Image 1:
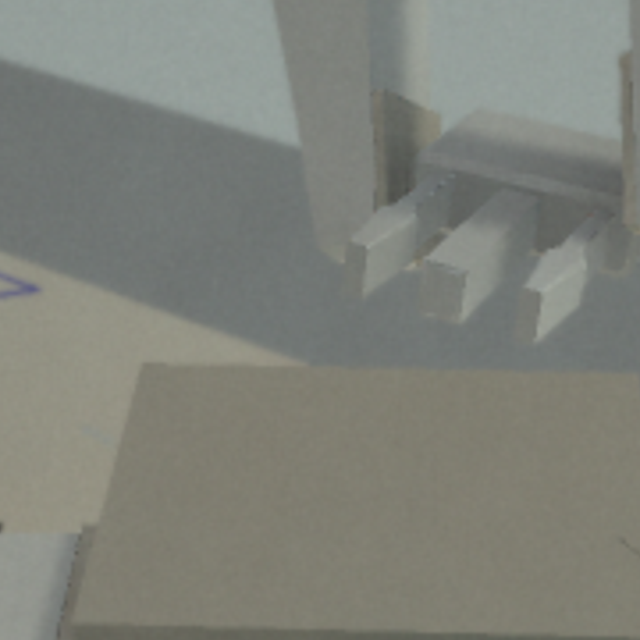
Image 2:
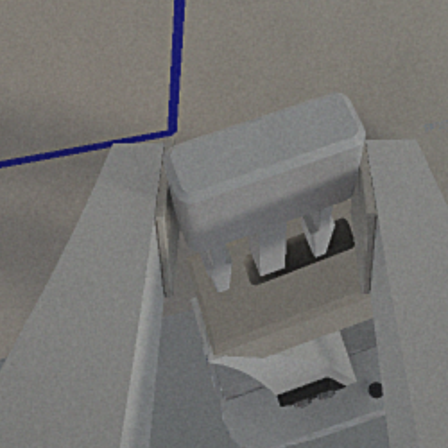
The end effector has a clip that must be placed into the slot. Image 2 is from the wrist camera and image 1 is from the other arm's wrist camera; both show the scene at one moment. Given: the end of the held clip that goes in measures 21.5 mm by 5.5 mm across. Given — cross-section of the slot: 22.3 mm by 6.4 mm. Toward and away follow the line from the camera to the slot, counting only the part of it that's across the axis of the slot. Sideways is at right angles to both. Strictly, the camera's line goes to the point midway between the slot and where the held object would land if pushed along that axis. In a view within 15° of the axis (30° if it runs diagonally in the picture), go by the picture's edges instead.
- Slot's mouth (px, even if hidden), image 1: [434, 491]
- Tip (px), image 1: [439, 293]
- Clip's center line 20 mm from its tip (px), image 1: [510, 225]
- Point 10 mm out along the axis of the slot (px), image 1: [436, 423]
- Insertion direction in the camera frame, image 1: [-0.04, 0.61, -0.79]
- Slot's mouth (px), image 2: [298, 251]
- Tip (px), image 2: [266, 258]
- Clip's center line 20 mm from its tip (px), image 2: [266, 210]
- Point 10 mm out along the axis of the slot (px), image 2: [283, 245]
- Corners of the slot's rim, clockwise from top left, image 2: [242, 257], [346, 215], [357, 246], [251, 287]
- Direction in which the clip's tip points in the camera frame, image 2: [-0.01, 0.45, 0.89]
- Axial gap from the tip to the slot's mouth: 24.7 mm
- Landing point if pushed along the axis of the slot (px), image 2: [306, 274]
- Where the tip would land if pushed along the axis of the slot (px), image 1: [436, 445]
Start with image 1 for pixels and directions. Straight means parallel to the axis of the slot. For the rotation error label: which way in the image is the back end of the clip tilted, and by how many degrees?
Right, 20°
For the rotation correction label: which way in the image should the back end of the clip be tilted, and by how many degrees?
Left, 20°
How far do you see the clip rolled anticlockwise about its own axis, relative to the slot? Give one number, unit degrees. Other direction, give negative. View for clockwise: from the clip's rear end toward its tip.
+5
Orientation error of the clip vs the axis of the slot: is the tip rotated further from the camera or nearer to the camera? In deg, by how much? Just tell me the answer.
8° nearer
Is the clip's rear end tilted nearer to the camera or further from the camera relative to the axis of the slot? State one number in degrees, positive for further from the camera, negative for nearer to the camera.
+8
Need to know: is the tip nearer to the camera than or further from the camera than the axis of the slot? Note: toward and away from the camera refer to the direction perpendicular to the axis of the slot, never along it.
Nearer
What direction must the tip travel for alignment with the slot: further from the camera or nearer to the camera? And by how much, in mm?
4.6 mm further
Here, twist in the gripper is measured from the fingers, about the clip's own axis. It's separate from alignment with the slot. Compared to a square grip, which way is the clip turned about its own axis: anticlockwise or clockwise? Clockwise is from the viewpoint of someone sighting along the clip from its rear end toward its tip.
Anticlockwise
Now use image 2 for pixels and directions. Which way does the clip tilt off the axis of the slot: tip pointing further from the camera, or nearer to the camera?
Further
